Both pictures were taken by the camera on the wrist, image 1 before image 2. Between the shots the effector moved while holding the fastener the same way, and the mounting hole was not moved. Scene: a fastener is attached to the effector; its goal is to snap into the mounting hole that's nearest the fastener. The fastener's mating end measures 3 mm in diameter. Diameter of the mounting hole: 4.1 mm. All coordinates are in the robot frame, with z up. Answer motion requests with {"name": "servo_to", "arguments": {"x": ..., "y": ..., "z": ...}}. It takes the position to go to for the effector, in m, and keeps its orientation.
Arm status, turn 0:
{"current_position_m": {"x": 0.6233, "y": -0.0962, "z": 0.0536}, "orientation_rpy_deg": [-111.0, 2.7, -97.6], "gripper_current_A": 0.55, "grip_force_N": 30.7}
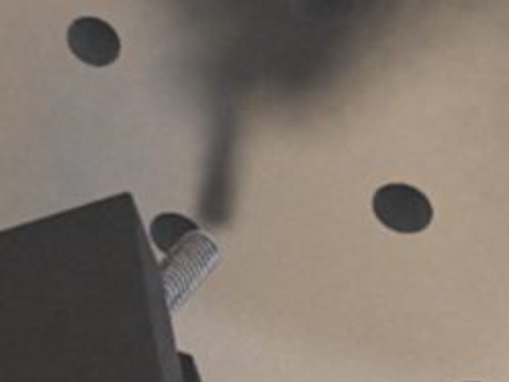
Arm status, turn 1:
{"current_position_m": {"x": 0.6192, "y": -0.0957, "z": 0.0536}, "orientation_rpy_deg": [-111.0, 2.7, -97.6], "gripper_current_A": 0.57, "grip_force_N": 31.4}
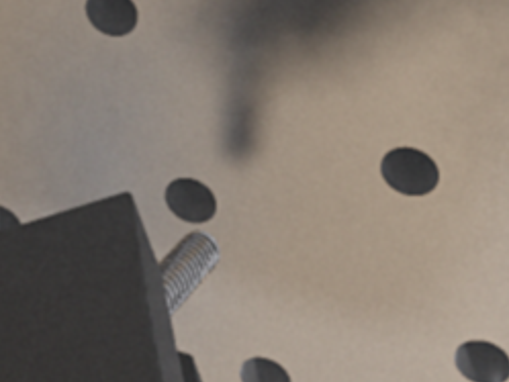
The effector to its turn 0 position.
{"name": "servo_to", "arguments": {"x": 0.6233, "y": -0.0962, "z": 0.0536}}
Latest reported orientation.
[-111.0, 2.7, -97.6]
